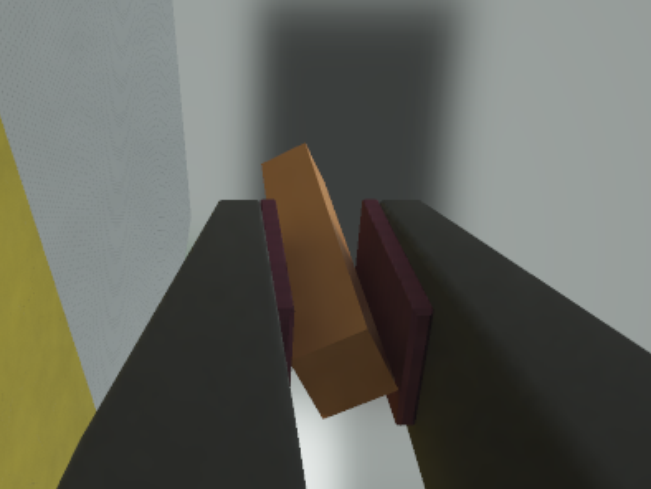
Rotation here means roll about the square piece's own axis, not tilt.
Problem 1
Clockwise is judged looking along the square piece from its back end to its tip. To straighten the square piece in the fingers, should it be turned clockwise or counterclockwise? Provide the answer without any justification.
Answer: Clockwise
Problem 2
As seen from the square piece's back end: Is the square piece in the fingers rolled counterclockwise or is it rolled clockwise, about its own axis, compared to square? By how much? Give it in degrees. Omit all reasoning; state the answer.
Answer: Counterclockwise, 27.5 deg
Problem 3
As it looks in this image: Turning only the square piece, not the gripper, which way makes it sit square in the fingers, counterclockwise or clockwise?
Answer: Clockwise
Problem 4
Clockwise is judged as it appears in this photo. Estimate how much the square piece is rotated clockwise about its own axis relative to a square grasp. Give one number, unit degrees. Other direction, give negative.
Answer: -27.5
